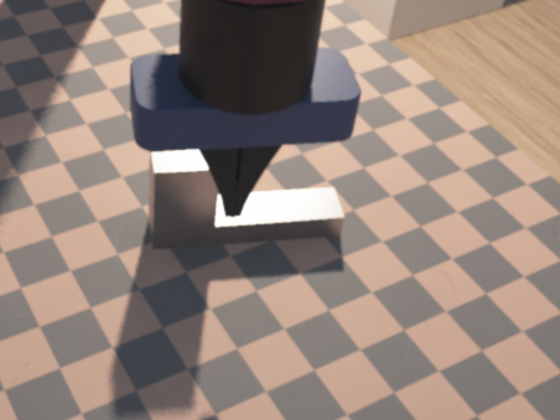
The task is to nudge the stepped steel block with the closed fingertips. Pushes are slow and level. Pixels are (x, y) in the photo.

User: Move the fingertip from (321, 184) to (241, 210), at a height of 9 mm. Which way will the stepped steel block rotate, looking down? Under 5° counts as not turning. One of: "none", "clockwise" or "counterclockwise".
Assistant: clockwise
